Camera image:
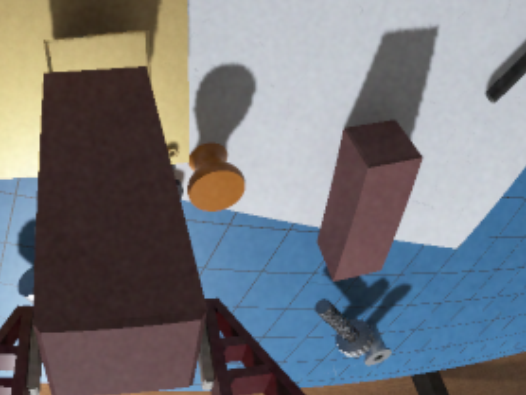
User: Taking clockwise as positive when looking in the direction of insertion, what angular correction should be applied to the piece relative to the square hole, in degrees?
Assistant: -2.8°
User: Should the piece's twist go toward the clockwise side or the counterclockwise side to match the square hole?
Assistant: counterclockwise
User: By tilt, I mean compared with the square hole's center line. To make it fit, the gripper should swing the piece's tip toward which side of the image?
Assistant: Right
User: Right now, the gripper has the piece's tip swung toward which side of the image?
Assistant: Left
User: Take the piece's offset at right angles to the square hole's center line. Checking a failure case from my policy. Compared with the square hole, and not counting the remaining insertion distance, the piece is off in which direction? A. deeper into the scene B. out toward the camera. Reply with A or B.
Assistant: A
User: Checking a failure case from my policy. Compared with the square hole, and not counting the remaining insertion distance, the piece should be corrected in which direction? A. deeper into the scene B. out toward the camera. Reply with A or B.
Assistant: B
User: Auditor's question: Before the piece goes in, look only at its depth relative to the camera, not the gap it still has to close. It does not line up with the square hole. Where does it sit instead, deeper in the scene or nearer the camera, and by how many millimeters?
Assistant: Deeper in the scene, 3.1 mm
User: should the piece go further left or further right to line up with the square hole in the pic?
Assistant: further right
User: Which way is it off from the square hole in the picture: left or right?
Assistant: Left
